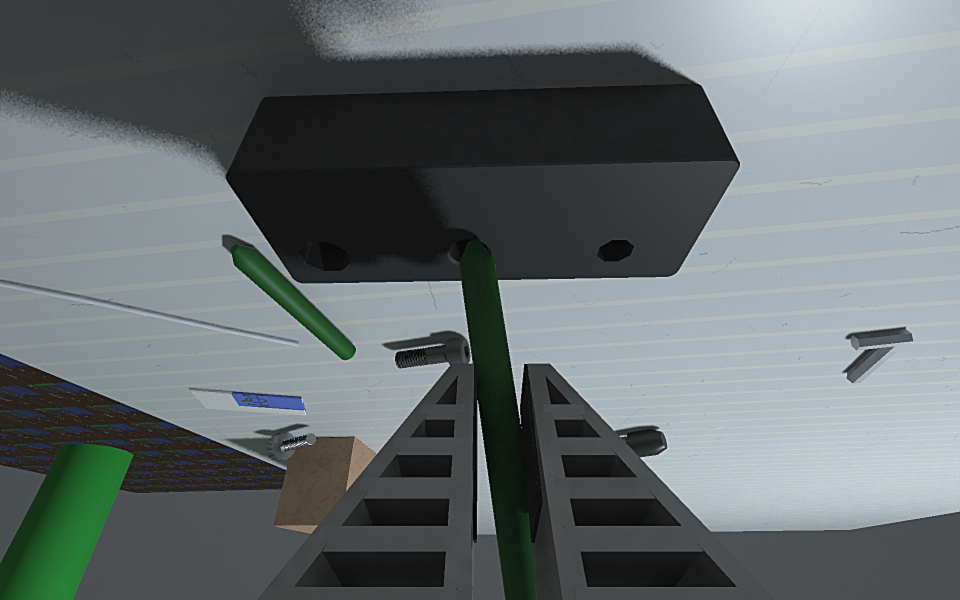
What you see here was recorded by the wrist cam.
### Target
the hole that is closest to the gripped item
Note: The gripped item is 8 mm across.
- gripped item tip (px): [473, 242]
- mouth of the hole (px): [469, 254]
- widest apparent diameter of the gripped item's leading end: 12 px
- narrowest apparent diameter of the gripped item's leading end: 4 px
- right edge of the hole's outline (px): [488, 254]
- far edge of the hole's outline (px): [469, 266]
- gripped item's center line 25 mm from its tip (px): [490, 351]
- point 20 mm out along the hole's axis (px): [467, 327]
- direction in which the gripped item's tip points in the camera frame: [-0.14, -0.96, 0.24]
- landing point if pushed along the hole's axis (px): [473, 240]
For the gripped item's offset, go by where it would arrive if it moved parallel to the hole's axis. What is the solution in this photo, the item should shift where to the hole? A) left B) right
A
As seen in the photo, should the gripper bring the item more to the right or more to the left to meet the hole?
It should bring it more to the left.
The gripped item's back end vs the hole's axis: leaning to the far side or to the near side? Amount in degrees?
19° to the far side
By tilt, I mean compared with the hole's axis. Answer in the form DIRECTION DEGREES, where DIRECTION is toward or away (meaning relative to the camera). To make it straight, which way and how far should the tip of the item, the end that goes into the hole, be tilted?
away 19
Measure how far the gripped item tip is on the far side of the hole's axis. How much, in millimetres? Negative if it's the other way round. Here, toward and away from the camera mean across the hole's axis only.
-5.0
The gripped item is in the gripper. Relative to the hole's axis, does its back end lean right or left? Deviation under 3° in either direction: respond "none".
right
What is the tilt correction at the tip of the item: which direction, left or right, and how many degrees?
Right, 9°
